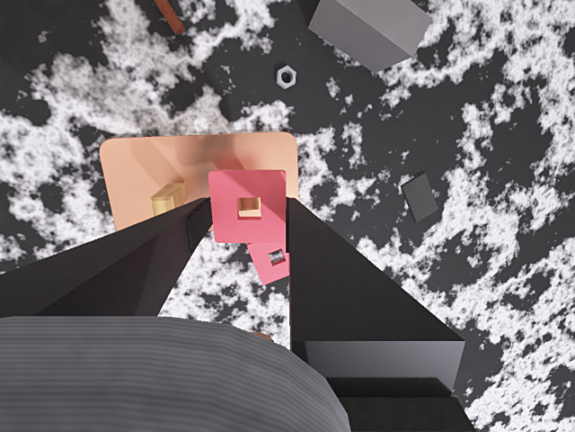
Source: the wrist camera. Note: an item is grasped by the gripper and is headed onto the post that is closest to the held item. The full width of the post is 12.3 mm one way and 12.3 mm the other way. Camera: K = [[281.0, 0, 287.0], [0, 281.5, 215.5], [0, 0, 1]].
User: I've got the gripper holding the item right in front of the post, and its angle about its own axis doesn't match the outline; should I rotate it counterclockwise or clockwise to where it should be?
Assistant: Rotate it 2° counterclockwise.

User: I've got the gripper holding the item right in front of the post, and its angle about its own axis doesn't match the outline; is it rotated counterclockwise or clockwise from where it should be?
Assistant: It's rotated 2° clockwise from where it should be.

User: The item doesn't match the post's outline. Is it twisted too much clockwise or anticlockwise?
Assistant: clockwise

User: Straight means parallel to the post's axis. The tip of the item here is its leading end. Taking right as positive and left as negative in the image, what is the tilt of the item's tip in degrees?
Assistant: 12°

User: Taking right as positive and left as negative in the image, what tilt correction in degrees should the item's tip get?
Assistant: -12°
